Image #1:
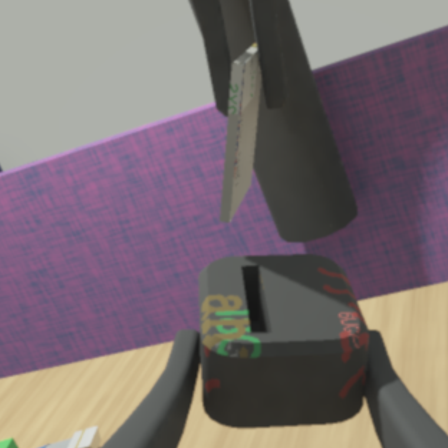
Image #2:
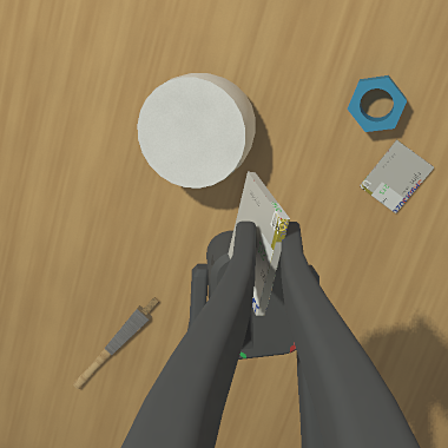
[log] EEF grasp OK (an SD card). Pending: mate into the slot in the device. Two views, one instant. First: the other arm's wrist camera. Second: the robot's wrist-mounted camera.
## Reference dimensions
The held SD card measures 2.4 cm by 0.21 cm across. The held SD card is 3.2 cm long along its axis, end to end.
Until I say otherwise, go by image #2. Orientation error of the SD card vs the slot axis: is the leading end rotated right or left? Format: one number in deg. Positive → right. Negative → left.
-5

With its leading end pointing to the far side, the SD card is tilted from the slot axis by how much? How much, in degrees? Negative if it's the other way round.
-1

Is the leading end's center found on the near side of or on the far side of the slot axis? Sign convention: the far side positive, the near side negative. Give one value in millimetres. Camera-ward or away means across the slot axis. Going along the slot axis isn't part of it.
-32.7

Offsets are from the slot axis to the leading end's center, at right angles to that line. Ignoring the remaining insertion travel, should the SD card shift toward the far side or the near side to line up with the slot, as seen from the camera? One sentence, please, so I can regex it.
It should shift toward the far side.

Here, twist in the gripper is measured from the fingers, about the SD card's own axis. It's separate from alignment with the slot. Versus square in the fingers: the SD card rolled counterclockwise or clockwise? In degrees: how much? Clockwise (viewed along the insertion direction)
14 degrees clockwise

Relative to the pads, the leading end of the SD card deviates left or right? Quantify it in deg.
15 degrees left

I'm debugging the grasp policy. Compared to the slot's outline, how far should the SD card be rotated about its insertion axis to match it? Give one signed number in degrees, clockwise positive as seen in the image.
-14°
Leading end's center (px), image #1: [236, 202]
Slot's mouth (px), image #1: [255, 296]
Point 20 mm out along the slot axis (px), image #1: [255, 192]
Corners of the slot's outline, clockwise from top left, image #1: [241, 265], [259, 265], [272, 332], [250, 333]
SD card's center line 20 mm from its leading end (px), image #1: [244, 111]
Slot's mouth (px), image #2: [246, 311]
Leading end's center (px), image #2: [241, 213]
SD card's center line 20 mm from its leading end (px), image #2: [259, 245]
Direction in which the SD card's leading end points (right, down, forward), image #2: [-0.25, -0.29, 0.92]
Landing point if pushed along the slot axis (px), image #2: [238, 206]
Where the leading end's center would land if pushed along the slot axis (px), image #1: [236, 224]

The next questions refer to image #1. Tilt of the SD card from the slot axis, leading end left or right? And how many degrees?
5 degrees left
